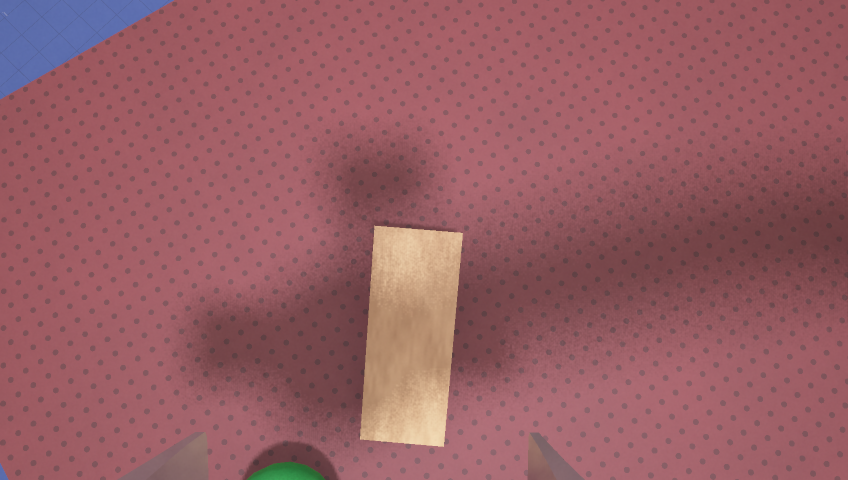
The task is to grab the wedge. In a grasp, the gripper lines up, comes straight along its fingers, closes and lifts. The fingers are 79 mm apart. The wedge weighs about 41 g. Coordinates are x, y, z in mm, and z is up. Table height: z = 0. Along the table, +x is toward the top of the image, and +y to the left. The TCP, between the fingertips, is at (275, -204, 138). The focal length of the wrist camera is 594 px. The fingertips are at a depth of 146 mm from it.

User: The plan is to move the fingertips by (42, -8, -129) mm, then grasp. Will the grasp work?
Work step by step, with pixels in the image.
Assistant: Open fingertips: (328, 309) and (495, 309)
Their height above the table: 10 mm
Way in: clear.
The fingers overlap it by 13 mm from their tips.
Width at the pads: 40 mm
Once gripped, the pads press on it about 5° from head-on.
Weight: about 41 g
Center of mass: (412, 310)
The pads can hold that.
Answer: Yes

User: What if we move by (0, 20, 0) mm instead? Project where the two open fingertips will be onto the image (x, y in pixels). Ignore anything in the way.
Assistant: (126, 457) and (446, 458)

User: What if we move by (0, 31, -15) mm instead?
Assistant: (112, 446) and (403, 447)

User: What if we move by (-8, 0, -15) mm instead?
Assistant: (226, 477) and (519, 478)
